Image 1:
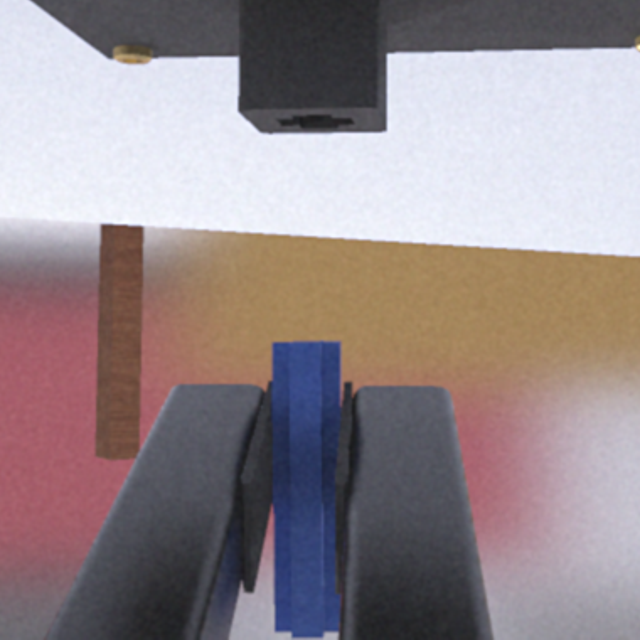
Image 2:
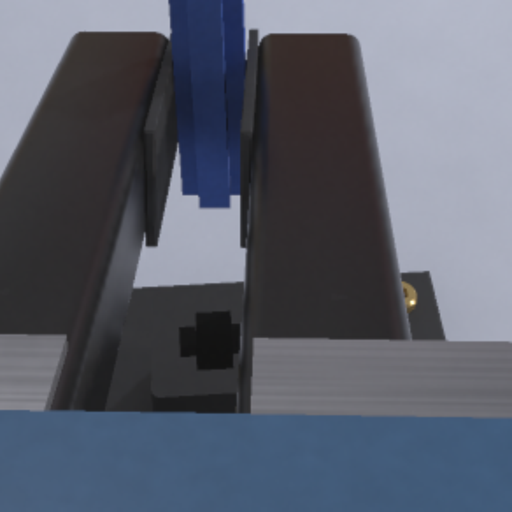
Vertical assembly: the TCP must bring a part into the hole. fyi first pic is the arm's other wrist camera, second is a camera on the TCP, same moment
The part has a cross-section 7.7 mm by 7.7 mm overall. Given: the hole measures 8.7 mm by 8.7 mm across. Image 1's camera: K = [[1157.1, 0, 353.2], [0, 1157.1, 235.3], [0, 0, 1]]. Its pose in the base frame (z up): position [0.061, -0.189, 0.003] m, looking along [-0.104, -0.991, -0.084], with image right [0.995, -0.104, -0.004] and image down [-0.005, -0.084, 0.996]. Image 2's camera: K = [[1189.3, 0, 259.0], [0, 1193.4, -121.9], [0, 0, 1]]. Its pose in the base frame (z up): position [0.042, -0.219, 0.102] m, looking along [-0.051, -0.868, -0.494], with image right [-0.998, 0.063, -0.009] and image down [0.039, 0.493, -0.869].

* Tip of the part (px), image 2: (216, 184)
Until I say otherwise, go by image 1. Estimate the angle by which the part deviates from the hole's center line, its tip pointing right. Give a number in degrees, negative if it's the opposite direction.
-1
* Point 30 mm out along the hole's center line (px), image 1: (314, 384)
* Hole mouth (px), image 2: (214, 340)
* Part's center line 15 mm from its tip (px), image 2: (211, 78)
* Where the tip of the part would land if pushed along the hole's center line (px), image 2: (221, 334)
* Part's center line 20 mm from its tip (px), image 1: (308, 519)
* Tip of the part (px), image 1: (306, 342)
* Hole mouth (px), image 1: (315, 121)
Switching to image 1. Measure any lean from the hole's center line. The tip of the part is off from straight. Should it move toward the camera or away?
away
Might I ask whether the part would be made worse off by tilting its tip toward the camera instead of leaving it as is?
Yes
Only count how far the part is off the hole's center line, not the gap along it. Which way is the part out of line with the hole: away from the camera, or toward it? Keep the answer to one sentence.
It is out of line away from the camera.
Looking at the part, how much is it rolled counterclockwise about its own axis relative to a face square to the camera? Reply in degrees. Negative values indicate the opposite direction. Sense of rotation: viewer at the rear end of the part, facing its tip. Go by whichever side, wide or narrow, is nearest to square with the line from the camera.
3
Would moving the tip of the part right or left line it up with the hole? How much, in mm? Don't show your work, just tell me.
1 mm right
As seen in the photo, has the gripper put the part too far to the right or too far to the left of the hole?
It has put it too far to the left.
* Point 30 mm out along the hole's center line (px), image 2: (206, 158)
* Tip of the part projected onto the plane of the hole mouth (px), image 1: (308, 123)
